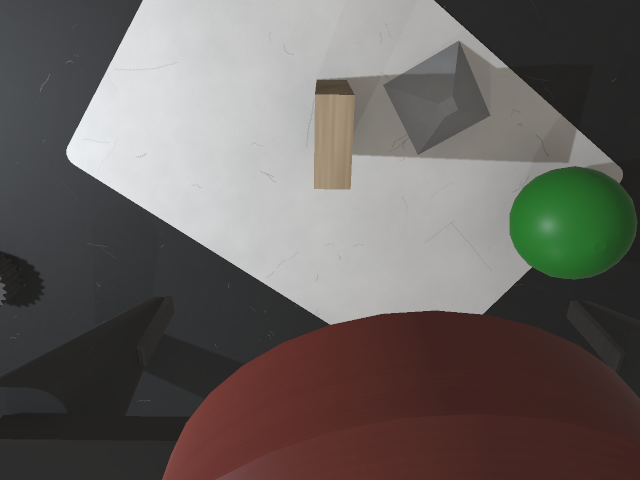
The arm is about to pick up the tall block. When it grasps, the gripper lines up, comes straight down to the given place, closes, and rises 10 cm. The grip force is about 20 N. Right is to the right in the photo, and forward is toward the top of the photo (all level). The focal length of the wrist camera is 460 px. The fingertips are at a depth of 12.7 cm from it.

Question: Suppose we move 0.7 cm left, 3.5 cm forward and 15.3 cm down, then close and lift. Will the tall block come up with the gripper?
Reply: Yes.
